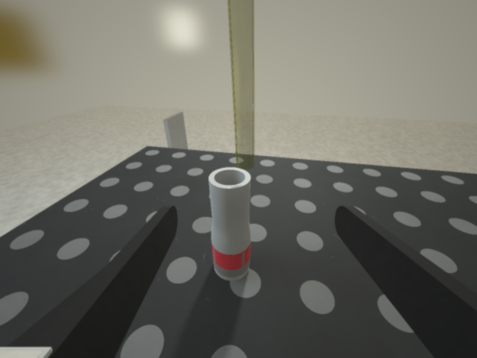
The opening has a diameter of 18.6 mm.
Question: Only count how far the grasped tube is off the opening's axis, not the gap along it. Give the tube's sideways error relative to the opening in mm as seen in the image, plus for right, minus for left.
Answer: +9.1 mm

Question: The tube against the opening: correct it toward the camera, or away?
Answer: away

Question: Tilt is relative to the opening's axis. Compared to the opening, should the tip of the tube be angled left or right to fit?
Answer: Left.

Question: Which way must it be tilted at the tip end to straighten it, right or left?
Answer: left
